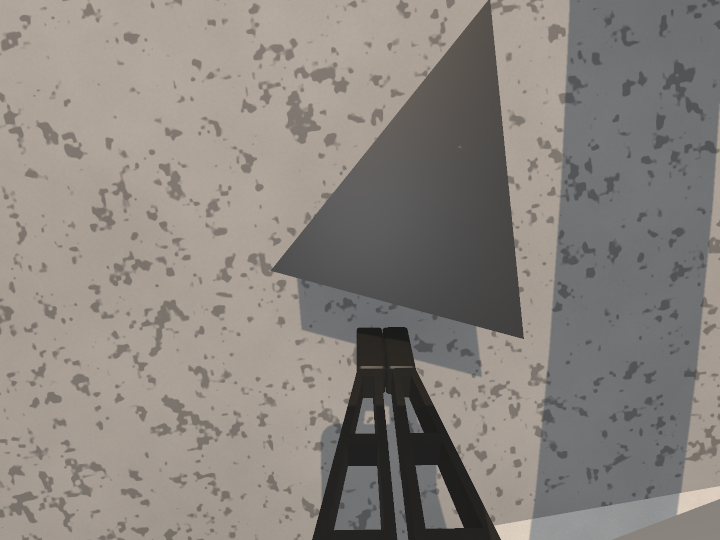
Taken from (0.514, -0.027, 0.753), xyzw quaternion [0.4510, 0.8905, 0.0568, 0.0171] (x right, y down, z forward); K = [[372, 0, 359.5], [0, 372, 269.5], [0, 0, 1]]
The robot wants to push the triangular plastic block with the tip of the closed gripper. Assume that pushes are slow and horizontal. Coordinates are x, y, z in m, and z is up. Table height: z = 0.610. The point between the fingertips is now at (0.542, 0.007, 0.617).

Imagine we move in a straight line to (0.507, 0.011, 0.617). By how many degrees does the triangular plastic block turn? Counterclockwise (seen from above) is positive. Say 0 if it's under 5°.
23

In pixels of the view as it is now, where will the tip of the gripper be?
(447, 271)
